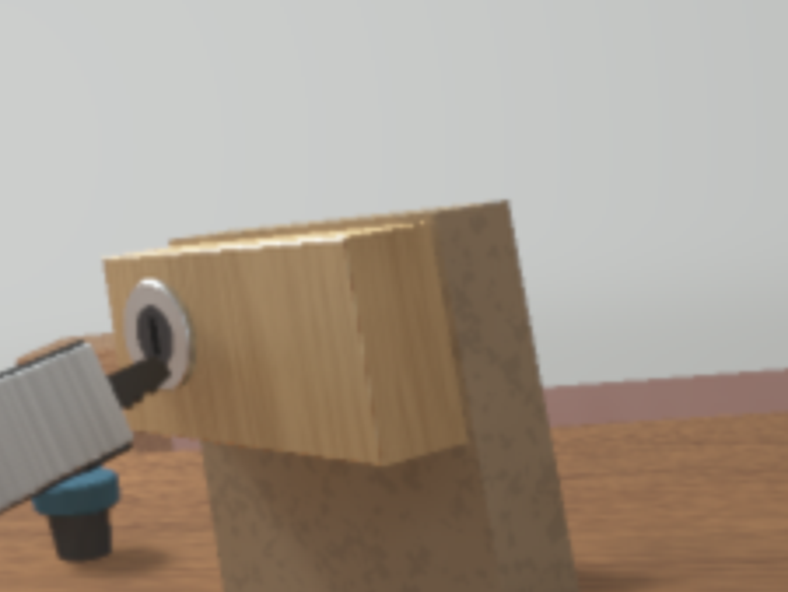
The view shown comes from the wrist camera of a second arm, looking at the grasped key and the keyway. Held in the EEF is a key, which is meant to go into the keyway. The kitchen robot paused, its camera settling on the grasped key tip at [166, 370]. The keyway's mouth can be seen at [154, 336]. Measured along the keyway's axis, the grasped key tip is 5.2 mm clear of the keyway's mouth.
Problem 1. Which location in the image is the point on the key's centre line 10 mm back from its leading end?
[134, 384]
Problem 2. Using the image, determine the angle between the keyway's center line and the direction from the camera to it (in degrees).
55°
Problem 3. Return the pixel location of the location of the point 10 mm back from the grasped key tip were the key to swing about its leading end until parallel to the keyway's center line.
[130, 378]
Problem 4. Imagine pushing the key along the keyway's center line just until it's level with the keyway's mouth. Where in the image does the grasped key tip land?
[184, 366]
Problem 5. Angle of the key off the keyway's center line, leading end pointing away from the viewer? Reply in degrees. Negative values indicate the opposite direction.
6
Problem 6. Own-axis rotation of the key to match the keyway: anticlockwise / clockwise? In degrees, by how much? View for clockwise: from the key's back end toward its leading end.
Unclear from this view: somewhere between 31° clockwise and 7° anticlockwise. I'd look again from closer, or from another side.
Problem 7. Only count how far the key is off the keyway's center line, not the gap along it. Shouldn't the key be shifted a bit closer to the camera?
No
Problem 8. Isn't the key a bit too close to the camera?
Yes
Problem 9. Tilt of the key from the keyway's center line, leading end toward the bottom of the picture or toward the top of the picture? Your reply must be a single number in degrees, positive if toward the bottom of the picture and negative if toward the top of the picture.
-9
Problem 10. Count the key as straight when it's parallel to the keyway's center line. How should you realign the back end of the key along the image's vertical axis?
Tilt it up
